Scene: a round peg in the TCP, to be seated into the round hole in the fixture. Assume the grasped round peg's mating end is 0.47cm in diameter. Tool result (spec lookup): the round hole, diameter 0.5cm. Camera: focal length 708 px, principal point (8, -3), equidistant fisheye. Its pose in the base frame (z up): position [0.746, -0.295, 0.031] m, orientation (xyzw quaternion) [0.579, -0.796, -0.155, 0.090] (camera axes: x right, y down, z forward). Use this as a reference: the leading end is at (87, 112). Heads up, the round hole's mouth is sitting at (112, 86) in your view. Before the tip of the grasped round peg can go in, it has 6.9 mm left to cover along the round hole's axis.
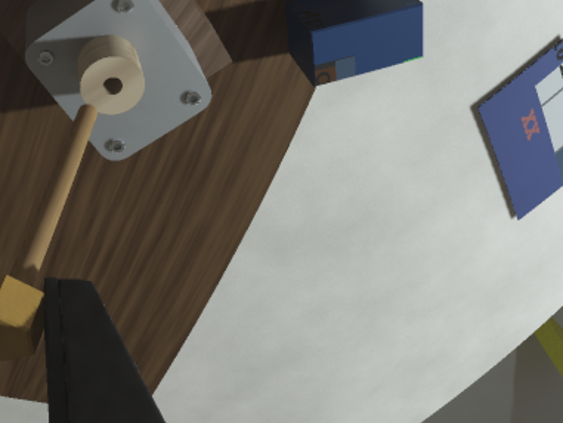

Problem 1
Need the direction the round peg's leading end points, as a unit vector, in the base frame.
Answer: [-0.01, -0.28, -0.96]
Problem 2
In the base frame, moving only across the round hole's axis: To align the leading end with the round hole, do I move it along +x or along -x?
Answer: +x
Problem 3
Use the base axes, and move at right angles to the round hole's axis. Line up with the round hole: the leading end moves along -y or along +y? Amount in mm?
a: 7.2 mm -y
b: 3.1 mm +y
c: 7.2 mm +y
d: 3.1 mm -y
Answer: a
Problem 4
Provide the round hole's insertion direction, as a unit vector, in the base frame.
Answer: [0.00, 0.00, -1.00]
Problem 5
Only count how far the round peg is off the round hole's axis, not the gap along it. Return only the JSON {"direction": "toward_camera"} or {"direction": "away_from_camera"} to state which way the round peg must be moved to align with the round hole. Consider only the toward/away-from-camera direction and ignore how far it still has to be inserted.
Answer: {"direction": "toward_camera"}
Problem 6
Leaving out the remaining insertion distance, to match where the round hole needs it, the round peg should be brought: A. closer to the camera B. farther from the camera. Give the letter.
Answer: A
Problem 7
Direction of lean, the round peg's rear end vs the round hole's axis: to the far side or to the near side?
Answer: far side
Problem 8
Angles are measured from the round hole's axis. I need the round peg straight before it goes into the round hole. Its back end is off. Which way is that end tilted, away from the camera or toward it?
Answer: Away from the camera.
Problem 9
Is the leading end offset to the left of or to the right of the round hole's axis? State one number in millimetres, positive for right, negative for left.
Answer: -7.0
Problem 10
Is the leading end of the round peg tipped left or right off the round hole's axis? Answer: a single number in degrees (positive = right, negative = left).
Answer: +16
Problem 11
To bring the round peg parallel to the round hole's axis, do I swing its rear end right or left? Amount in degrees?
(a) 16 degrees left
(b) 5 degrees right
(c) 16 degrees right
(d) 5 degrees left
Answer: c
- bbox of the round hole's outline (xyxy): [102, 77, 122, 94]
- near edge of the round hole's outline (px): (111, 77)
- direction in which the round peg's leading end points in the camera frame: [0.30, -0.41, 0.86]
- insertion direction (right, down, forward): [0.04, -0.35, 0.94]
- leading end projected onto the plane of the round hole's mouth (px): (86, 98)
